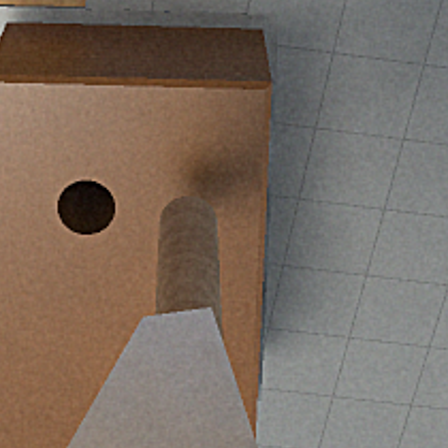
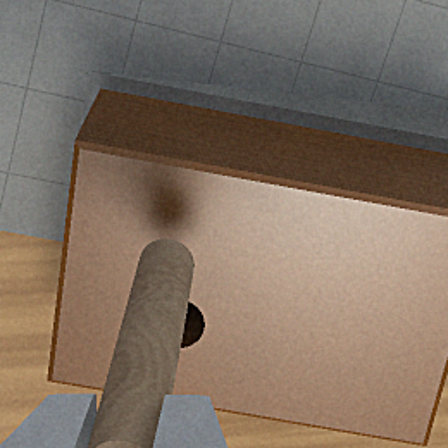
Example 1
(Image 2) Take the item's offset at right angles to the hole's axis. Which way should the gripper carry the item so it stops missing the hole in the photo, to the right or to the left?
It should carry it to the right.
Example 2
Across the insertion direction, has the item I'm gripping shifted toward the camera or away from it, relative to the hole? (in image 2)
It has shifted toward the camera.
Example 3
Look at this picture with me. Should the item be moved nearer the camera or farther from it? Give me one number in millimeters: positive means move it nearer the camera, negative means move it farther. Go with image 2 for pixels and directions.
-14.5 mm
